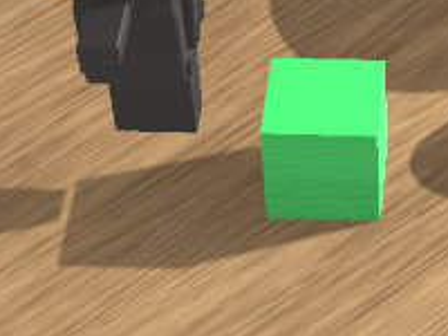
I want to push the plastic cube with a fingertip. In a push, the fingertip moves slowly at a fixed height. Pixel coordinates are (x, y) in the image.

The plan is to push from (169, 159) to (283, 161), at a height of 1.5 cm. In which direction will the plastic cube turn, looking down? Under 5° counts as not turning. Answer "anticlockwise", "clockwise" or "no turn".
anticlockwise

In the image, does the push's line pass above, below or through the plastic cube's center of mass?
Below it
